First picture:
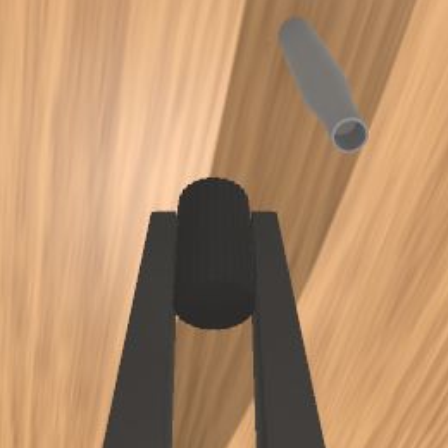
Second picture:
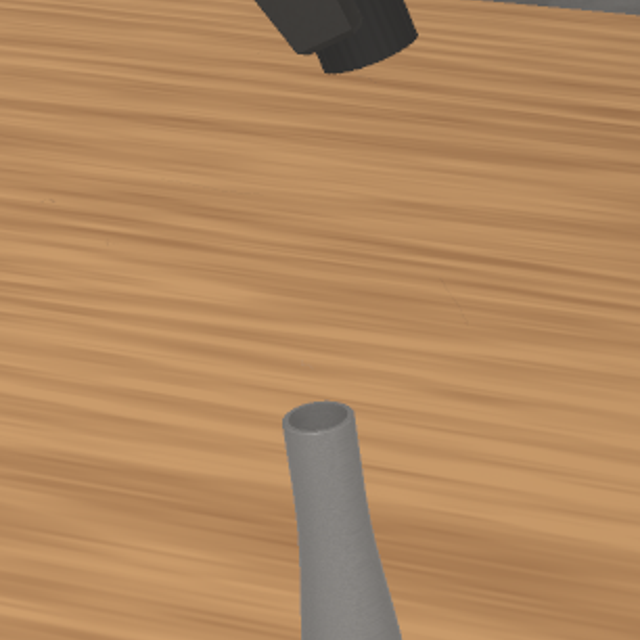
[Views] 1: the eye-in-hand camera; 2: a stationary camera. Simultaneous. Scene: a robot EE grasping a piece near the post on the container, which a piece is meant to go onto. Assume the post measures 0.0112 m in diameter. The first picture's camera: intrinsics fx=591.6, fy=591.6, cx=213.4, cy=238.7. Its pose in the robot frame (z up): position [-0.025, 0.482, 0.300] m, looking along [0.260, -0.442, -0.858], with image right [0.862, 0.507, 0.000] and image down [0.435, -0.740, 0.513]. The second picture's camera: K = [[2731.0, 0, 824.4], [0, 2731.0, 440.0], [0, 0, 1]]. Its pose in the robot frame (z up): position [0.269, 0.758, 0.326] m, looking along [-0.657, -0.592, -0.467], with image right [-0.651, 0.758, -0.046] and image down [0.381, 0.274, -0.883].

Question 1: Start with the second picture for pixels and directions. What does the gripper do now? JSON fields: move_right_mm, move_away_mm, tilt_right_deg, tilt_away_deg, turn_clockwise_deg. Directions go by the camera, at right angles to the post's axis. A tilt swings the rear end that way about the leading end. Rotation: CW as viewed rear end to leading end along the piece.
{"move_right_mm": -15.9, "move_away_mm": -36.6, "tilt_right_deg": 15, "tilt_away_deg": -6, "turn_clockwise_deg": 0}
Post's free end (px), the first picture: [350, 135]
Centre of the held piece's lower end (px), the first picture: [213, 203]
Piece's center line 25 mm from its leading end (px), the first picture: [214, 290]
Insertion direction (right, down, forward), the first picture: [0.00, -0.51, 0.86]
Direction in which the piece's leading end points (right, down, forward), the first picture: [0.00, -0.73, 0.68]
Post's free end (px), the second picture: [318, 416]
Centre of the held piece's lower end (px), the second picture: [370, 52]
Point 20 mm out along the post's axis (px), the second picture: [300, 299]
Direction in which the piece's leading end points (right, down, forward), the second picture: [0.31, 0.86, 0.40]
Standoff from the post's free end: 44.8 mm
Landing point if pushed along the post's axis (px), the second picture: [403, 307]
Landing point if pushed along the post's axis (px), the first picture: [213, 132]
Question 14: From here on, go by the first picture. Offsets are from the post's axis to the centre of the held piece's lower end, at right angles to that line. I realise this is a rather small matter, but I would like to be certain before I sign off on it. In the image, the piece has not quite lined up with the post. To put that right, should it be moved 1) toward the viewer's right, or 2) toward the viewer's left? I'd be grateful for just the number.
1
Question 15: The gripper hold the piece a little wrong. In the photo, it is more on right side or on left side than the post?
Left side
